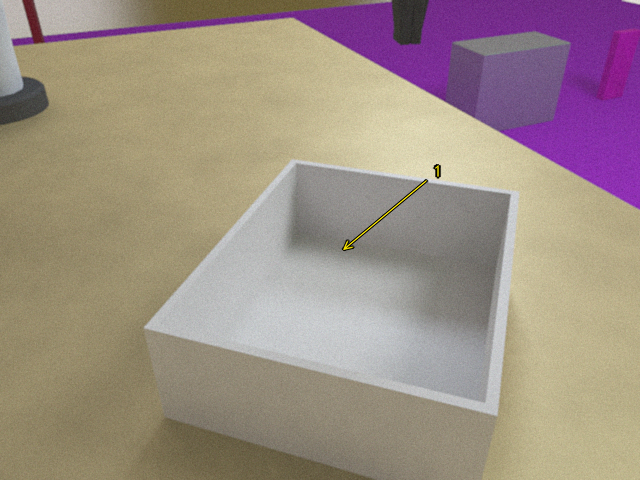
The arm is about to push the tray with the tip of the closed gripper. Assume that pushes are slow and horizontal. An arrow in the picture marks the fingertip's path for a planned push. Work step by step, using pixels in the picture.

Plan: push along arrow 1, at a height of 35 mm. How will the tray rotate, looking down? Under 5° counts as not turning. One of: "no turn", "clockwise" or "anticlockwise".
Center of mass: (360, 304)
Path: (426, 180) to (344, 249)
Looking along the push, its line passes 19 mm right of the center of mass.
Pushing on the right turns it counterclockwise.
Answer: anticlockwise
